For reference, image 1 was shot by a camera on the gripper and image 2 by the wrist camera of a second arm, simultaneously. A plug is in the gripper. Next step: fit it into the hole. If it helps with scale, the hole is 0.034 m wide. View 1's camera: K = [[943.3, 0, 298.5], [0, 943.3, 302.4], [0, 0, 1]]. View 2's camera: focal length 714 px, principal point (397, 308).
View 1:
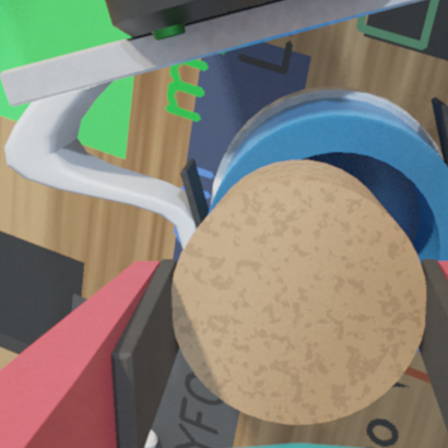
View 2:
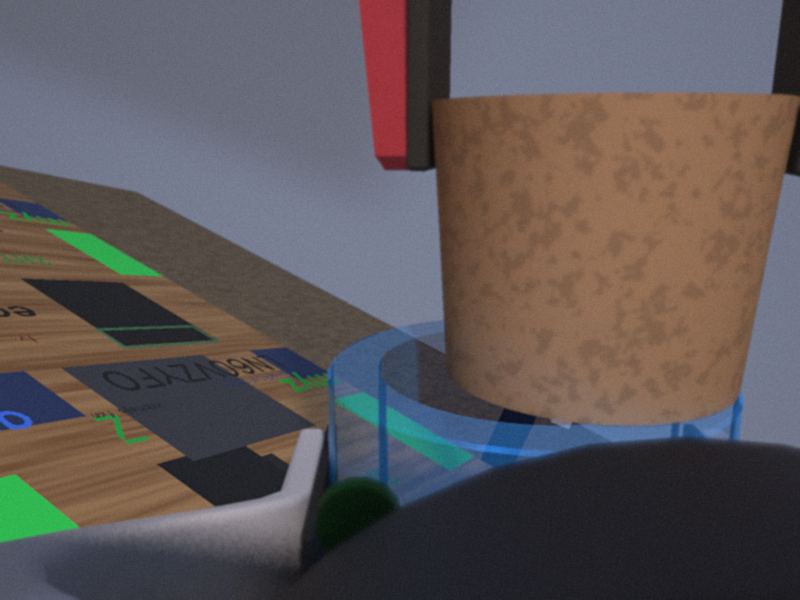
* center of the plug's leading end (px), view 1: (299, 253)
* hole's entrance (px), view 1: (339, 253)
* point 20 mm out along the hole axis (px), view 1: (344, 287)
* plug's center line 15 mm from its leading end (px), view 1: (299, 278)
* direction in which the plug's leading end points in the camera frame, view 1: [0.00, -0.30, 0.95]
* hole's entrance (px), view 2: (525, 366)
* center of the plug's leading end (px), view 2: (586, 369)
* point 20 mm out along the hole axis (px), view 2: (533, 191)
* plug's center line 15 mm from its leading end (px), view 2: (594, 237)
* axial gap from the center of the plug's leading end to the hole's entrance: 0.1 mm
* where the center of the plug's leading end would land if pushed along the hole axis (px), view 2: (585, 370)
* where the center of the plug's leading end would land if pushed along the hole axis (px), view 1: (299, 253)

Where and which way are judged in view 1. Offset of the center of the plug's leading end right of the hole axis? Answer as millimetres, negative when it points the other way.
-6.7

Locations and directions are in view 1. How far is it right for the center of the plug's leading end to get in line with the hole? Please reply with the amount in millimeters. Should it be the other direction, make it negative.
+6.7
